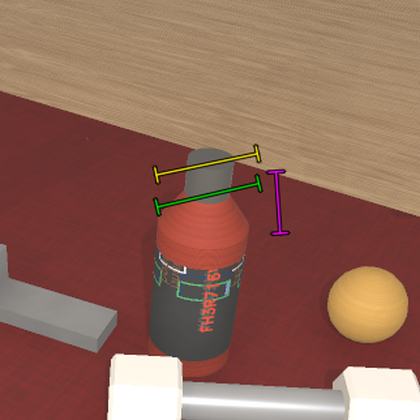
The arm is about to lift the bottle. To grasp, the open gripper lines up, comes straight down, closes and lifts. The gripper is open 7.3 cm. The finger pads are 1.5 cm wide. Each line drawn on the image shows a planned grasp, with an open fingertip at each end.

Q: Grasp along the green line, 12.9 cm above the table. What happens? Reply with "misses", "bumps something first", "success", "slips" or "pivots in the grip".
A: success
